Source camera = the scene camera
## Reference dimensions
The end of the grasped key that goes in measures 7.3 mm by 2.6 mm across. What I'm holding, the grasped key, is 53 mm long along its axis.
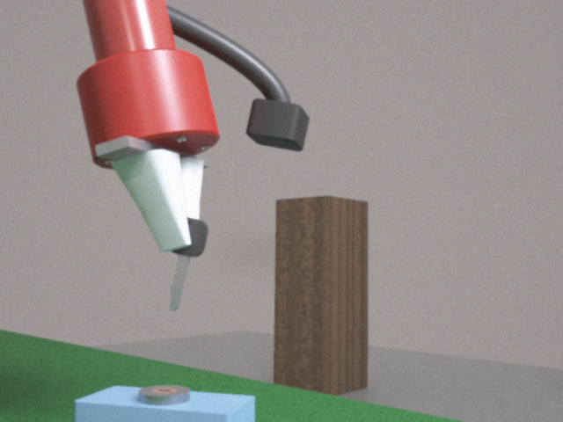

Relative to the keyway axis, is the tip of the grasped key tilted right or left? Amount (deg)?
Left, 11°
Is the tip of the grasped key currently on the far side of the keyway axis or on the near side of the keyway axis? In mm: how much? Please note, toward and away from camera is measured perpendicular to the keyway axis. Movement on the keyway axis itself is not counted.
Unclear from this view: somewhere between 8.0 mm to the near side and 3.0 mm to the far side. A closer look or another angle would help.
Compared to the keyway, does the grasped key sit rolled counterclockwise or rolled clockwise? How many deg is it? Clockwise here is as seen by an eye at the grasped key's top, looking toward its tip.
Unclear from this view: probably between 4° clockwise and 31° counterclockwise. A closer look or another angle would help.
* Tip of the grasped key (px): (171, 310)
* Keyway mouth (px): (164, 390)
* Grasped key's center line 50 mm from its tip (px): (190, 222)
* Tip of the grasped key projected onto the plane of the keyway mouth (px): (169, 390)
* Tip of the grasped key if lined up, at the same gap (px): (166, 310)
